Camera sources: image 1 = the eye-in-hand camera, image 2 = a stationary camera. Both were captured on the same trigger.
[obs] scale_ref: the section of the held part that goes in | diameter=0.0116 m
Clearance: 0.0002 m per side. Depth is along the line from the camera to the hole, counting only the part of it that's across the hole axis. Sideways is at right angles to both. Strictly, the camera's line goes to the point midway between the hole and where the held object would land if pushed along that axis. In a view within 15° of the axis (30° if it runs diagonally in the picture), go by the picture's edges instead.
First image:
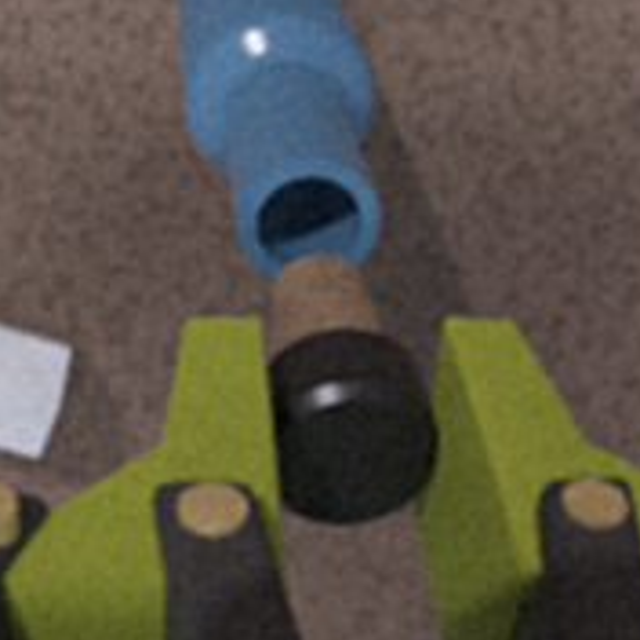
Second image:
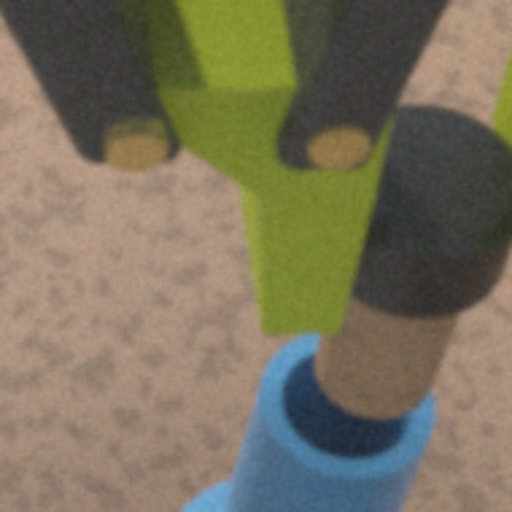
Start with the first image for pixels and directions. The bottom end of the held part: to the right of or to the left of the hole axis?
left
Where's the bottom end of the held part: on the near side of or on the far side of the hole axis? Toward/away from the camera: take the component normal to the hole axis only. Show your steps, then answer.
The first image: tip at (319, 297), hole at (309, 223)
The second image: tip at (374, 369), hole at (347, 403)
Let g be the gap along the axis, d the offset away from the first image's camera, and s the offset to the right in the first image
s ≈ -0.6 mm
In the first image it looks 7.8 mm out along the axis: 0.51 g + 0.86 d = 7.8
In the second image it looks 3.6 mm out along the axis: 0.57 g - 0.65 d + 0.5 s = 3.6
Solving: g = 10.3 mm, d = 3.0 mm
=> far side
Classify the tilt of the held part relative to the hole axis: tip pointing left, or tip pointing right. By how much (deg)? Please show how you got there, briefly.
Tip at (319, 297)
20 mm back along its center line: (341, 411)
If it were straight, that would be at (344, 417)
The difference has a component of 2.2 px left
At about 10.76 px/mm, that's 2.2 / 10.76 = 0.2 mm
Its tail end leans asin(0.2 / 20) = 1° that way, so its tip points right
=> 1 degree right
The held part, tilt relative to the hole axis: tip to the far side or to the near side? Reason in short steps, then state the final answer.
If it were straight, the held part would be seen about 34° from end-on
It's seen about 32° from end-on
Its tail end leans 34 - 32 = 2° to the near side, so its tip points to the far side
=> far side
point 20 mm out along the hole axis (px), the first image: (332, 326)
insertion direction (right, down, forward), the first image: [-0.02, -0.62, 0.79]
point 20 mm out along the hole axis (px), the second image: (389, 278)
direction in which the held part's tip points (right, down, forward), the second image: [-0.02, 0.57, 0.82]
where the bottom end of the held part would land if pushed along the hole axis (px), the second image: (352, 431)
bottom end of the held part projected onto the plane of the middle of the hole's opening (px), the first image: (308, 247)
